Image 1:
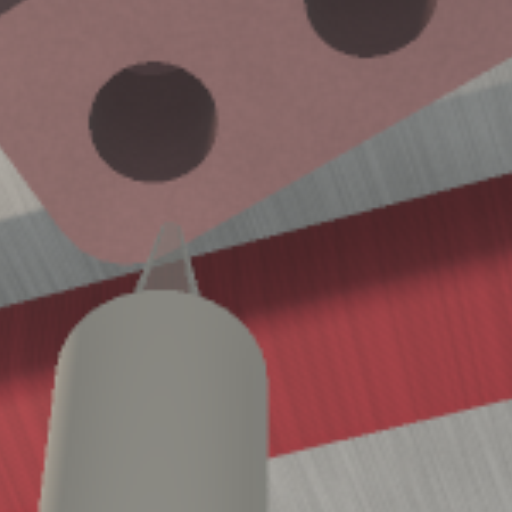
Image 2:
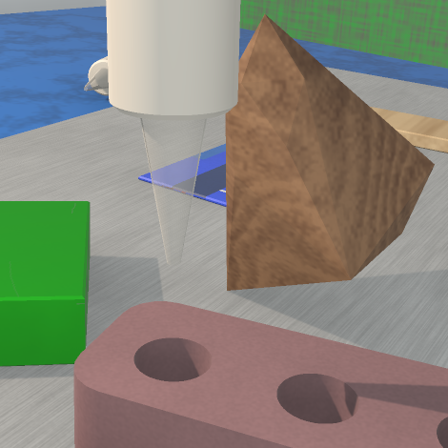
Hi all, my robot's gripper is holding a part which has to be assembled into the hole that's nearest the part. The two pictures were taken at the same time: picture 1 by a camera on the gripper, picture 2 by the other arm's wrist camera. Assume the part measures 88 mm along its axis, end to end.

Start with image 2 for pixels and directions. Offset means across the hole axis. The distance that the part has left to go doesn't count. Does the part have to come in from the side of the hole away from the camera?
No

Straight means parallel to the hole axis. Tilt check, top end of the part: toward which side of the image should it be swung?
Right

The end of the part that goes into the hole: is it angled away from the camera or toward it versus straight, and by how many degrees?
Toward the camera, 2°

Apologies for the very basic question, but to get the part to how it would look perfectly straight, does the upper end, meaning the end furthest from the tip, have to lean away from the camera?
No

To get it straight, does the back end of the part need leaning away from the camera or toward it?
Toward the camera
